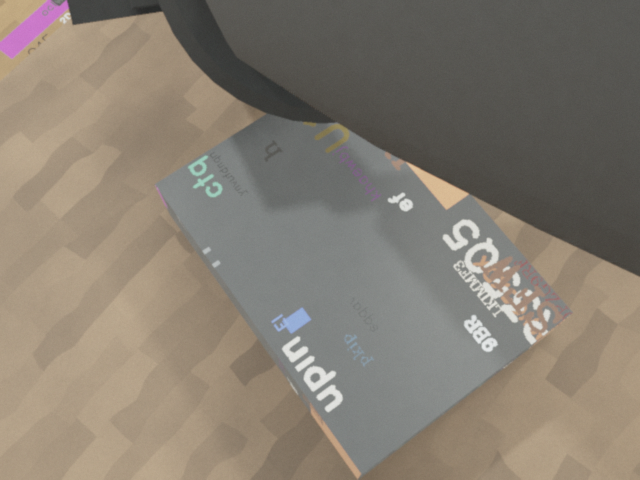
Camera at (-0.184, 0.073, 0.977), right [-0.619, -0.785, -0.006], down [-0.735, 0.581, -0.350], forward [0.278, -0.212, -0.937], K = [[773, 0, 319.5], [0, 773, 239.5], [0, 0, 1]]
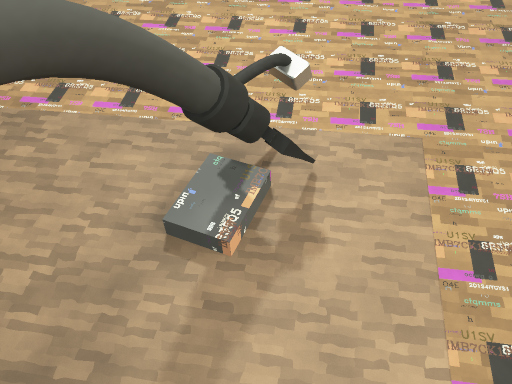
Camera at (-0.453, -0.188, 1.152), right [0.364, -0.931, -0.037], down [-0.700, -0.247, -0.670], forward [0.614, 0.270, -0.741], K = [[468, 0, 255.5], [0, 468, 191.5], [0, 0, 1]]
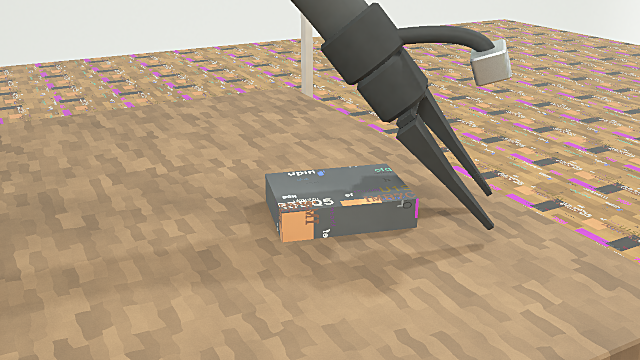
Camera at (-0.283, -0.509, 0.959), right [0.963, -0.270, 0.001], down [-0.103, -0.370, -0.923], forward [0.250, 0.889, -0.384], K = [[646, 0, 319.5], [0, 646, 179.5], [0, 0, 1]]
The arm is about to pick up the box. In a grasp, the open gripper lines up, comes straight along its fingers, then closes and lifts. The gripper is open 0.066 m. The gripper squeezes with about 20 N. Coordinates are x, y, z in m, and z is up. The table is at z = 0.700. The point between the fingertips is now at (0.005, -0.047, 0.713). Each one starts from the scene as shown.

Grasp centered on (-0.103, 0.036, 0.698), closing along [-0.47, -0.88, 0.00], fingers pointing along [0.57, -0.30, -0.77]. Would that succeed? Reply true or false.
false

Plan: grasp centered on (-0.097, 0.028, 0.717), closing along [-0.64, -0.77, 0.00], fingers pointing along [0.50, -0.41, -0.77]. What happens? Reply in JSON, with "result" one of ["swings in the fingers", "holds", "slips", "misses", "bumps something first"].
{"result": "bumps something first"}

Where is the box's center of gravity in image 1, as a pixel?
(355, 259)

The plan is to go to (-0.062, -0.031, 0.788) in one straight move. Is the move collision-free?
Yes.

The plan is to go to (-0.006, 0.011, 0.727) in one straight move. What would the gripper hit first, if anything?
Nothing
